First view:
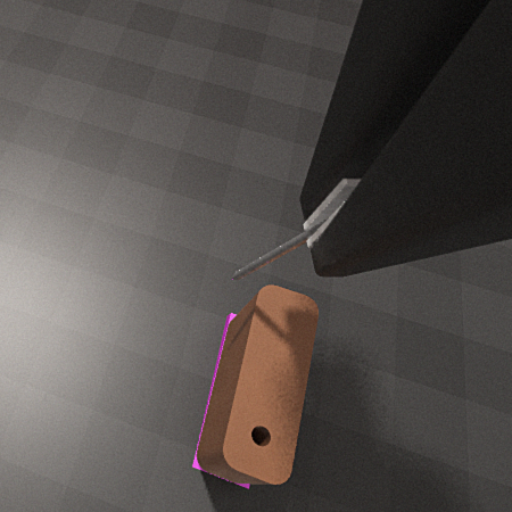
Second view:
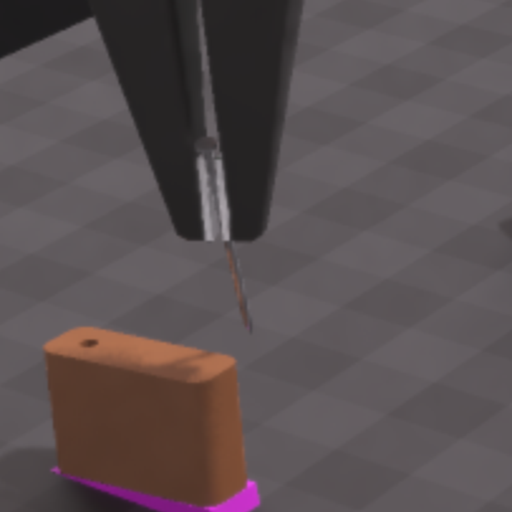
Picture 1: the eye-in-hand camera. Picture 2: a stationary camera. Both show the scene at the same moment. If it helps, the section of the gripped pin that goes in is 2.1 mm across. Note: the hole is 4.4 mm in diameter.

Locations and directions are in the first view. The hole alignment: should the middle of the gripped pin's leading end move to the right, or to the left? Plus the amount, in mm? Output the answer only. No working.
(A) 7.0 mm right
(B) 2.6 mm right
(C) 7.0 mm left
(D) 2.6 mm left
B
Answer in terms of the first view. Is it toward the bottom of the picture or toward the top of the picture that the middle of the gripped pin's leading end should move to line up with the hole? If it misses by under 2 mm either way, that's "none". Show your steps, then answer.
Tip at [231, 279], hole at [261, 436]
Gap along the axis ≈ 2.4 mm
Pushed straight in, it lands at [229, 282]
Its miss has a component of 154.5 px toward the top of the picture
Scale that way ≈ 4.17 px/mm
Offset = 154.5 / 4.17 = 37.1 mm
Final answer: Down
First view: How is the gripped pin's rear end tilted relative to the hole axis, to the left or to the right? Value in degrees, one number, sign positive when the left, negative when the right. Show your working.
Tip at [231, 279]
30 mm back along its center line: [313, 232]
If it were straight, that would be at [270, 227]
The difference has a component of 44.8 px to the right
At about 4.9 px/mm, that's 44.8 / 4.9 = 9.1 mm
Its rear end leans asin(9.1 / 30) = 18° that way, so its tip points to the left
Final answer: -18
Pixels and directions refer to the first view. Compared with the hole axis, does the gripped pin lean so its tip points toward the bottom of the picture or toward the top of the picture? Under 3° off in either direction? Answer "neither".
neither
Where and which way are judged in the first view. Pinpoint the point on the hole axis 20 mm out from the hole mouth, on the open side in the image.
[293, 428]
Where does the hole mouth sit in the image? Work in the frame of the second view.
[88, 343]
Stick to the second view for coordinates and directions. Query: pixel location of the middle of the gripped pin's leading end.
[250, 333]
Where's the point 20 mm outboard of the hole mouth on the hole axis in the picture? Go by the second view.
[78, 259]
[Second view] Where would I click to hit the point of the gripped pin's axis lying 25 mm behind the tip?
[229, 244]
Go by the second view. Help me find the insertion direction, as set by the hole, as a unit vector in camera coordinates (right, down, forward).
[0.08, 0.90, 0.42]
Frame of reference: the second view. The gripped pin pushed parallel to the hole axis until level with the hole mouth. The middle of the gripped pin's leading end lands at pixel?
[251, 343]
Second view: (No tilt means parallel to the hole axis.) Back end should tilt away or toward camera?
away
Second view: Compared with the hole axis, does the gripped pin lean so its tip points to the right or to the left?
Right
